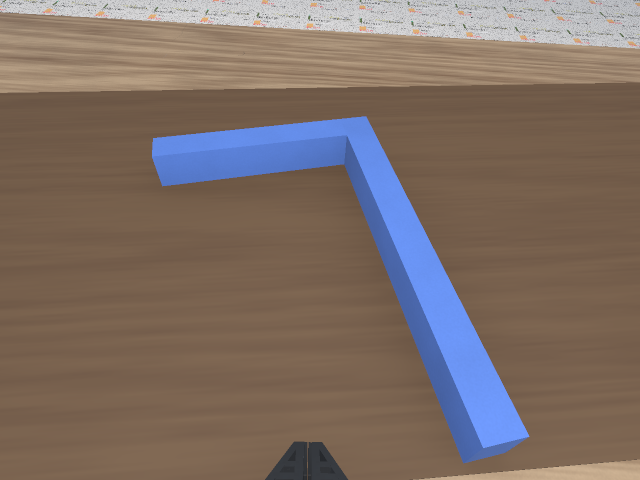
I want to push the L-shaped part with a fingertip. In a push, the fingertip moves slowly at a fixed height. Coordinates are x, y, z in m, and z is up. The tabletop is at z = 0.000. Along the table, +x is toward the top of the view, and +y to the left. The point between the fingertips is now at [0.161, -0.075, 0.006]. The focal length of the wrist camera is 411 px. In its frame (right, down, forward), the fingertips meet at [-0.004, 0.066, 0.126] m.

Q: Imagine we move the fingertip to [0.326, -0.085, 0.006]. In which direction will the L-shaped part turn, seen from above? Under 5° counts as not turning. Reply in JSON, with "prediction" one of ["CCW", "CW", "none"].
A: {"prediction": "none"}
